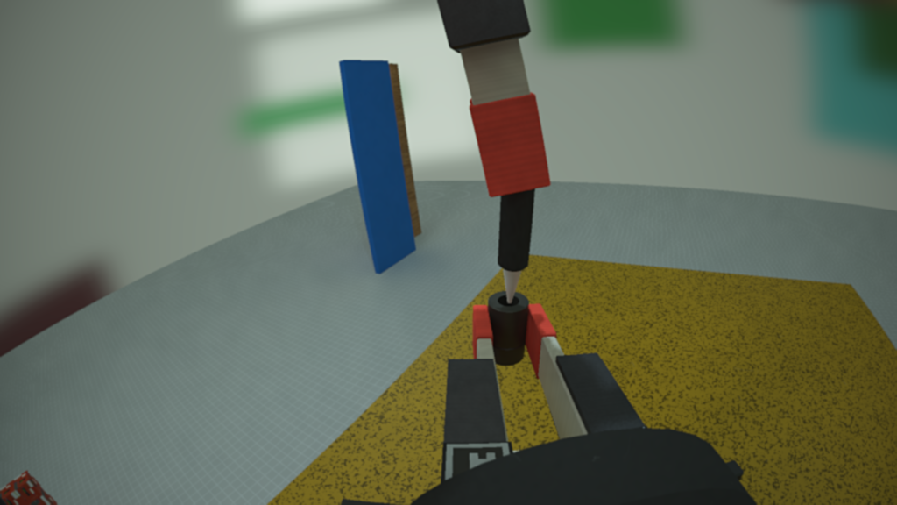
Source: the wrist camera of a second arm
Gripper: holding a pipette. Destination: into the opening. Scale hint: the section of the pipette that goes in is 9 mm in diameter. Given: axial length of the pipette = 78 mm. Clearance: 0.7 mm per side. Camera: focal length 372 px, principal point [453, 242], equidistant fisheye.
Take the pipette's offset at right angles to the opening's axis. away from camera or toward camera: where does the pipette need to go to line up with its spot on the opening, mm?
away from camera, 3.9 mm
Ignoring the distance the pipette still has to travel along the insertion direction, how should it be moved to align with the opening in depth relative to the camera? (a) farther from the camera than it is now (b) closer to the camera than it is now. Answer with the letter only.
a
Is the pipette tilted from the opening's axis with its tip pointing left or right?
left
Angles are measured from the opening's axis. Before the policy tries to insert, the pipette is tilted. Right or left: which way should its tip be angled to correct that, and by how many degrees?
Right, 1.8 degrees
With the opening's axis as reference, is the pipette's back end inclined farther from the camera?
no
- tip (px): [509, 302]
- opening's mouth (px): [508, 300]
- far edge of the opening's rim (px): [508, 295]
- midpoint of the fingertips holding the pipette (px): [516, 180]
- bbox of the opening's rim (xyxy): [497, 295, 519, 306]
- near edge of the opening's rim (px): [508, 306]
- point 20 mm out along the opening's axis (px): [510, 261]
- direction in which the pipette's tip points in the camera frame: [0.01, 0.89, 0.47]
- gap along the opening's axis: 1.5 mm
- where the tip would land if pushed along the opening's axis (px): [509, 305]
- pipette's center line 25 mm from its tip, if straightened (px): [511, 251]
